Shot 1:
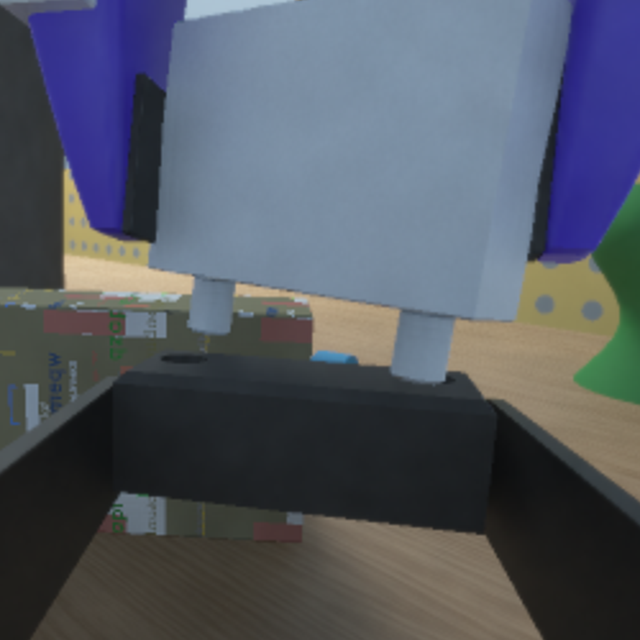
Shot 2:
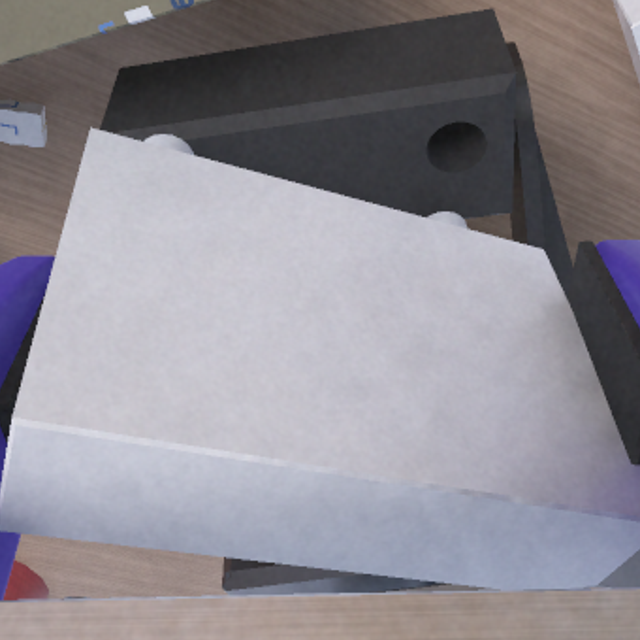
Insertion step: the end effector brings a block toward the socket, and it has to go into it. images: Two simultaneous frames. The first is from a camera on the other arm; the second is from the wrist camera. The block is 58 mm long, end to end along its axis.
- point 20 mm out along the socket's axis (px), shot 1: (309, 258)
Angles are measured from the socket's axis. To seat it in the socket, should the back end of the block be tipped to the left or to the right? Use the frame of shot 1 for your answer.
left
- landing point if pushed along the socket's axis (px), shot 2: (310, 183)
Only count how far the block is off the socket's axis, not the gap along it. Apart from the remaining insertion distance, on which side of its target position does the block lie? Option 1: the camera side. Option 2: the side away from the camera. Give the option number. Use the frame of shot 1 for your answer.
1
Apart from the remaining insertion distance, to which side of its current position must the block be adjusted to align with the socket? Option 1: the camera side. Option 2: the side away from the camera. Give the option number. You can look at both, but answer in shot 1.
2
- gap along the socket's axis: 3.3 mm
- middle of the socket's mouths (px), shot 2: (309, 168)
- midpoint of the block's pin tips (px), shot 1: (300, 352)
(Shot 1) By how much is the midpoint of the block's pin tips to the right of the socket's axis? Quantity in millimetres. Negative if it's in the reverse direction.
-0.5
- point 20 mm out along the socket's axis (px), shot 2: (310, 257)
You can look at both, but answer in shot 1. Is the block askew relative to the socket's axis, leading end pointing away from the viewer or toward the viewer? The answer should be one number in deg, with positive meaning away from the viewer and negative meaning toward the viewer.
-3
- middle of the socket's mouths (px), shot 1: (302, 368)
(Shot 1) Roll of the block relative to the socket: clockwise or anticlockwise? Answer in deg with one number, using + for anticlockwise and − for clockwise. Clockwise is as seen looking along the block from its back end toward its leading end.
-30
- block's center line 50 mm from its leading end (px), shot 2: (343, 465)
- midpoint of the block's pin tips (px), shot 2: (310, 196)
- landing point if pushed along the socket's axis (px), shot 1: (299, 370)
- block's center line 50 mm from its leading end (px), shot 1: (342, 61)
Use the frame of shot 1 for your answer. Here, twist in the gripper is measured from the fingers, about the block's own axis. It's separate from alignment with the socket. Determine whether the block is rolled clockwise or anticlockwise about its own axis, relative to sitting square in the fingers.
clockwise
